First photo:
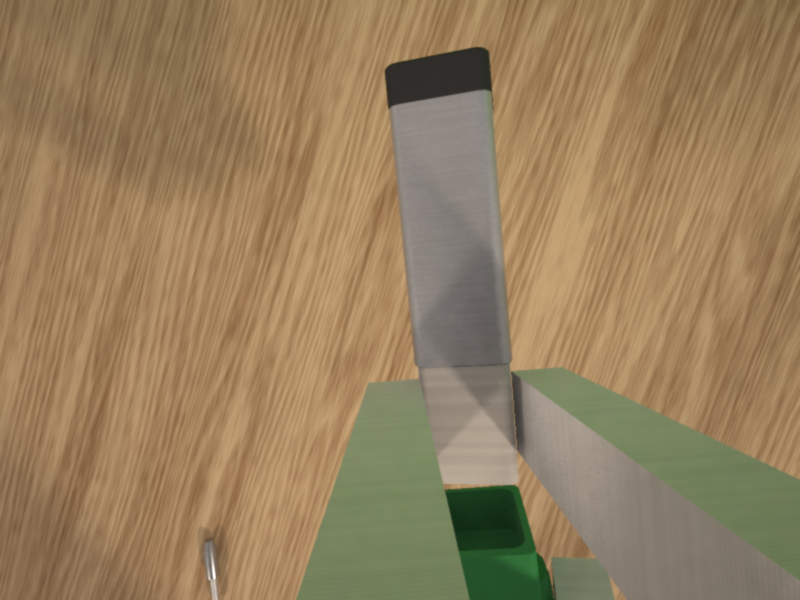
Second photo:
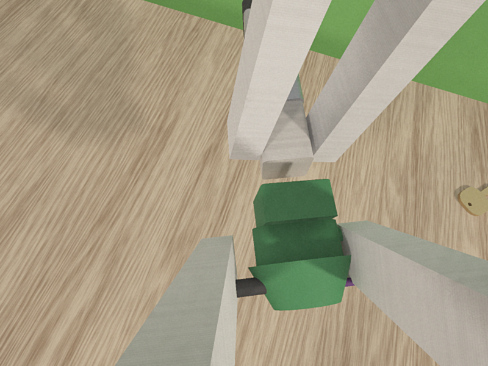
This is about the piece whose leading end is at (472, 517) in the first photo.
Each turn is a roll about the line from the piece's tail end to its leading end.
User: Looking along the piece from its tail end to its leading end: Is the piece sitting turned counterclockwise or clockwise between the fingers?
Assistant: clockwise
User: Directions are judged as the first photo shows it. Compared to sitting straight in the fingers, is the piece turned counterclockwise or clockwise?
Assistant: counterclockwise
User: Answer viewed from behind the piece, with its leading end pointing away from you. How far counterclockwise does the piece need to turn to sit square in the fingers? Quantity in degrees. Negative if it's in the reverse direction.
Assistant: +7
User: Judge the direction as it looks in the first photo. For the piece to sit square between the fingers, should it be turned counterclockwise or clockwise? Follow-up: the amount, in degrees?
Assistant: 7° clockwise
